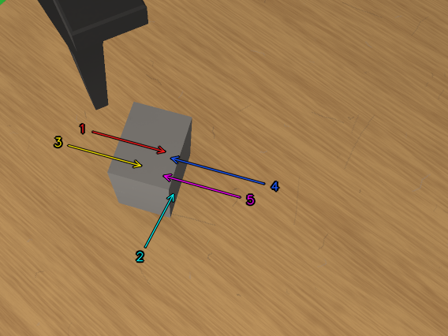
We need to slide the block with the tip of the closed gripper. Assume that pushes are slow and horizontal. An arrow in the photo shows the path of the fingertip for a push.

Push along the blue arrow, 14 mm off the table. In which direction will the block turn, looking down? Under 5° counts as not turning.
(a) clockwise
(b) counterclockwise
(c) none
b
